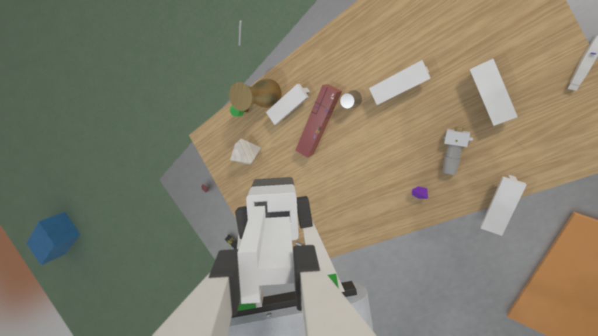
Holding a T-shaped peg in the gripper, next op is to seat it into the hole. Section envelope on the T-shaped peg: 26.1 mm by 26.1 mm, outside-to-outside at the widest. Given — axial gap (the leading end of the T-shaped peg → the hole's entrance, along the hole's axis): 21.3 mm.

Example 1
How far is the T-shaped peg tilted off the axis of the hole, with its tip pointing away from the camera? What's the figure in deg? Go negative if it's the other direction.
0
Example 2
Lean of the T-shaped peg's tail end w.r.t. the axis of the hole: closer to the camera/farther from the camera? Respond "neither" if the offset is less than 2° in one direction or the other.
neither
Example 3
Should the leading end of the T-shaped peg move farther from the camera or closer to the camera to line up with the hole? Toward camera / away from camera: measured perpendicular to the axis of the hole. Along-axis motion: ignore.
Farther
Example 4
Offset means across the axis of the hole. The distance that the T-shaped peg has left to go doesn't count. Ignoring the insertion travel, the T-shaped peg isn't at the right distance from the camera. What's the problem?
It's too close to the camera.
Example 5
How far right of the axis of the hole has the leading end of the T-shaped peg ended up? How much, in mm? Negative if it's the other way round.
-0.4
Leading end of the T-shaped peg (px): (271, 223)
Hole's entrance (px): (272, 218)
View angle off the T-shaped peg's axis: 19°
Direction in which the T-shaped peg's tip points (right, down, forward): [-0.06, -0.16, 0.98]
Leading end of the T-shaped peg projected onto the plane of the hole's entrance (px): (272, 214)
